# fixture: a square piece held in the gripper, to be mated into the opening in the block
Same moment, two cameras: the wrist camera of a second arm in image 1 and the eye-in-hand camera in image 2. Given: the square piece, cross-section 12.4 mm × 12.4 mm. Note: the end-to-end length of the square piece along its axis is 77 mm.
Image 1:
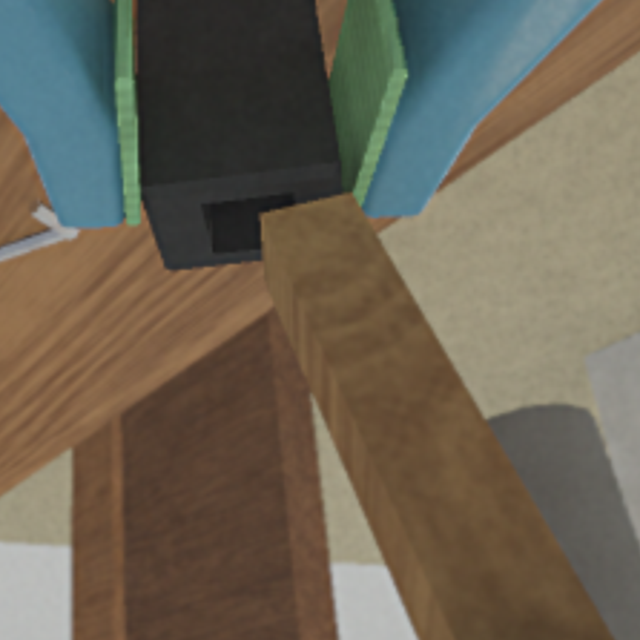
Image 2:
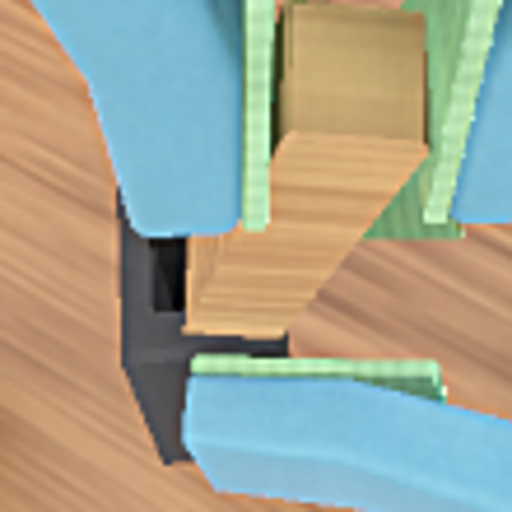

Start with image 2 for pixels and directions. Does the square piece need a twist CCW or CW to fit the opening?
It needs a 5.2° twist CCW.
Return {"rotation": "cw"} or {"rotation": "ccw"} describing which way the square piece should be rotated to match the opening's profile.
{"rotation": "ccw"}
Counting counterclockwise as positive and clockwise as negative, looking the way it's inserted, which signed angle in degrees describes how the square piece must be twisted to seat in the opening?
5.2°
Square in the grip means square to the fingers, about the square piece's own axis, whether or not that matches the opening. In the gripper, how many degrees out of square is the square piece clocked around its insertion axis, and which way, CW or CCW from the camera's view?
4.7° CW
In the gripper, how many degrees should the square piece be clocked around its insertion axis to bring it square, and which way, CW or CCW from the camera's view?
4.7° CCW
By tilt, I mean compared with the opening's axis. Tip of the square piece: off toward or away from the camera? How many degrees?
Away, 15.6°
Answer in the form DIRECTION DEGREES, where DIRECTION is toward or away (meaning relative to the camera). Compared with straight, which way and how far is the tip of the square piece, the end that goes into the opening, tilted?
away 15.6
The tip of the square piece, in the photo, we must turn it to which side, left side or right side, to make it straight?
right
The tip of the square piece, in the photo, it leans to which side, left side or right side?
left
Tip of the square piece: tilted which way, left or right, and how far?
10.1° to the left
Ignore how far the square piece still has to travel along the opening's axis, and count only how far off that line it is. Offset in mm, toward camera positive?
8 mm
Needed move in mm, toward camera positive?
-8 mm
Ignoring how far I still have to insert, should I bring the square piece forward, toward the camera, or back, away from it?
I should bring it back.
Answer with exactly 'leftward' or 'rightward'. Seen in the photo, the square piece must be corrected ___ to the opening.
leftward
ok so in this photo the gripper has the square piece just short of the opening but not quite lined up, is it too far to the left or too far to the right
too far to the right
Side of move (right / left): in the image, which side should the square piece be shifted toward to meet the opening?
Left
